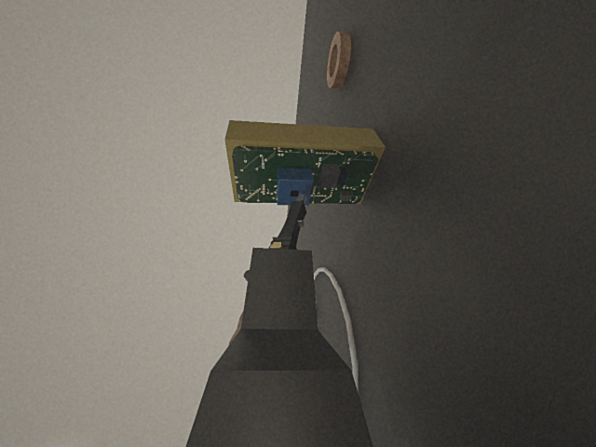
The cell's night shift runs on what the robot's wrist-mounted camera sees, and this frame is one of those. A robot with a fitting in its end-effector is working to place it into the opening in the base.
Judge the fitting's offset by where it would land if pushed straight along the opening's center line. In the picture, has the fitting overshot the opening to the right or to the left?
It has overshot to the right.
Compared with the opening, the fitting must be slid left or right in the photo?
Left
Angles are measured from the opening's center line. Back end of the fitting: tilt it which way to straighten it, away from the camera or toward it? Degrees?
Away from the camera, 8°
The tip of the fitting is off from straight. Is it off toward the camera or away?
away
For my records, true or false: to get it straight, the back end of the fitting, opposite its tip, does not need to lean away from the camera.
False
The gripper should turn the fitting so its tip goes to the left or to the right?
So the tip goes to the left.
